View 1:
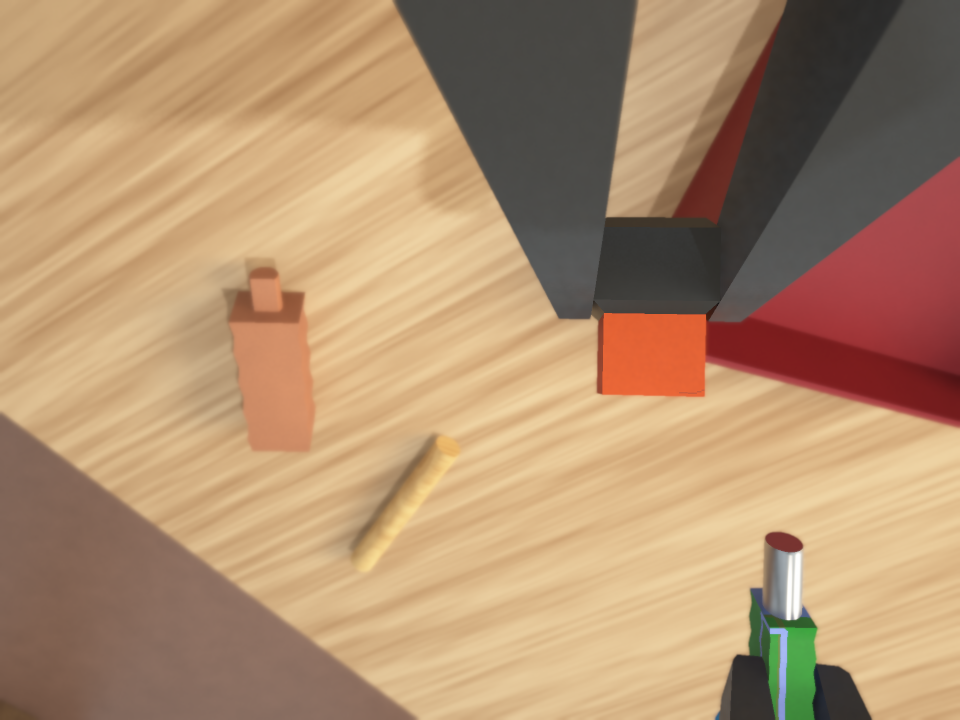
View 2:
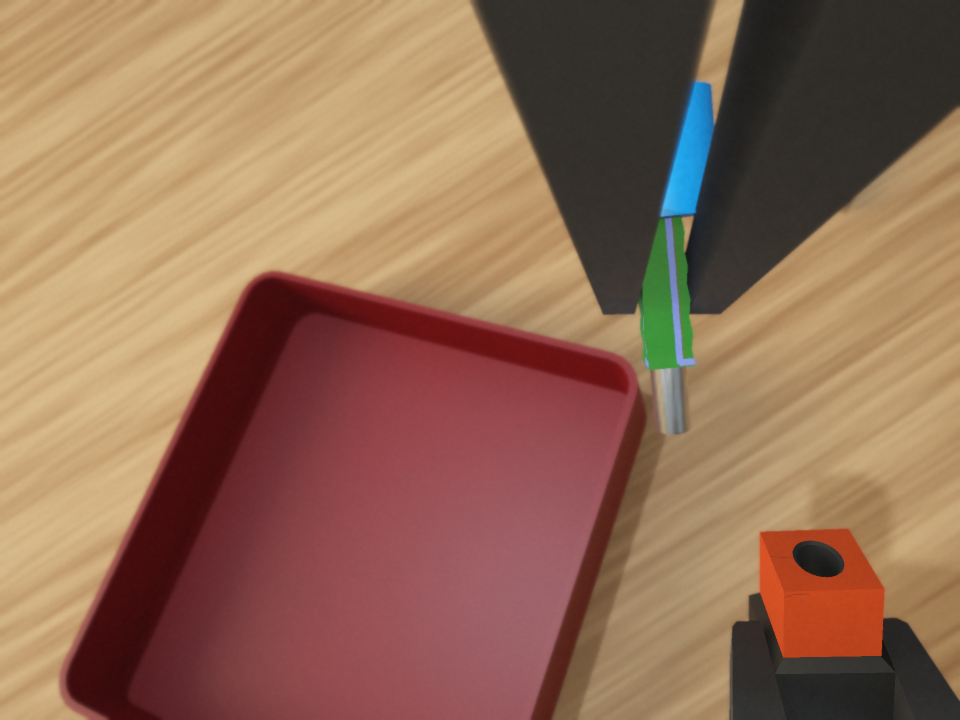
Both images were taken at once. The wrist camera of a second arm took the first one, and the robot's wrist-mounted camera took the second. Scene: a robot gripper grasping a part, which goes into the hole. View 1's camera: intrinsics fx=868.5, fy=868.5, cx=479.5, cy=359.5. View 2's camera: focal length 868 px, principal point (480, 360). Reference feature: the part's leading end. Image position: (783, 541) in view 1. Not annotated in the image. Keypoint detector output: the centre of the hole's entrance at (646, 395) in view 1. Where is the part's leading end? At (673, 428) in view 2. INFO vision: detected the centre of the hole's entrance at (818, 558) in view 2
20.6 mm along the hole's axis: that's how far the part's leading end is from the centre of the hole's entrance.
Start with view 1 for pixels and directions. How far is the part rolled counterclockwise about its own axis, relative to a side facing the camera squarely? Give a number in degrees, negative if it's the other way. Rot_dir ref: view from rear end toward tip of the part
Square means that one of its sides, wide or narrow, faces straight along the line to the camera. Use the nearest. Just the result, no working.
-15
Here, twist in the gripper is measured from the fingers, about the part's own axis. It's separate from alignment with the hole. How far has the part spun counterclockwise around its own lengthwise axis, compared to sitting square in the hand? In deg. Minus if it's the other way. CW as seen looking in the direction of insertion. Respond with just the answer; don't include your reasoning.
-1
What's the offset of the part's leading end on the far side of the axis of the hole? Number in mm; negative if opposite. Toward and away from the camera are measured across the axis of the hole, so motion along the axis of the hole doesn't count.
6.6
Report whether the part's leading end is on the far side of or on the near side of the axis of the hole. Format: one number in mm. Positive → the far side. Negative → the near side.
6.6
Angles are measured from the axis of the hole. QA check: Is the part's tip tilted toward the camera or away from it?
The tip is tilted 11° toward the camera.
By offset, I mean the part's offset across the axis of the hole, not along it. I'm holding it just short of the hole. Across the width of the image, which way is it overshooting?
To the right.
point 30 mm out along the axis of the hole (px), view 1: (642, 606)
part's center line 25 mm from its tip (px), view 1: (778, 701)
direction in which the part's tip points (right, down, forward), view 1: [-0.03, -0.99, -0.16]
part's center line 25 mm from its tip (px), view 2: (658, 259)
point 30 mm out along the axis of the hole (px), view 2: (822, 367)
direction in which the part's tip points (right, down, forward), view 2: [0.11, 0.99, 0.11]
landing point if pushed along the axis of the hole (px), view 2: (677, 551)
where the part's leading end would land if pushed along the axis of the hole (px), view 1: (785, 398)
